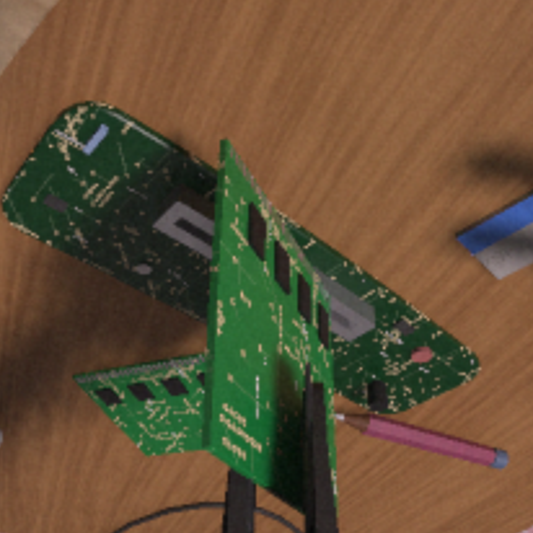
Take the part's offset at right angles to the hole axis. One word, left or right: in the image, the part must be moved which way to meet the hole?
left

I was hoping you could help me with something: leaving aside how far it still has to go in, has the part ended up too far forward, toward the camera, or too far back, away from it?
forward

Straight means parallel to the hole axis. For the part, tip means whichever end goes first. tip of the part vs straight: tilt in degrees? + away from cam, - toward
-6°

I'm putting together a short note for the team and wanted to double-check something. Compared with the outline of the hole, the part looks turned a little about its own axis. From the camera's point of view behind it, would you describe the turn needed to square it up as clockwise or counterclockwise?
Counterclockwise

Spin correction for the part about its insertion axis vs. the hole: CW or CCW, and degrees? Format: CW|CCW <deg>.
CCW 24

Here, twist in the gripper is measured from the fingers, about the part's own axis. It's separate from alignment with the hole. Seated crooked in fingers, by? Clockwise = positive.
-23°

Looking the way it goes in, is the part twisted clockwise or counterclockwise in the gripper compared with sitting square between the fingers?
It's twisted counterclockwise in the gripper.

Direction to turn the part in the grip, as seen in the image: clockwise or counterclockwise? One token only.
clockwise
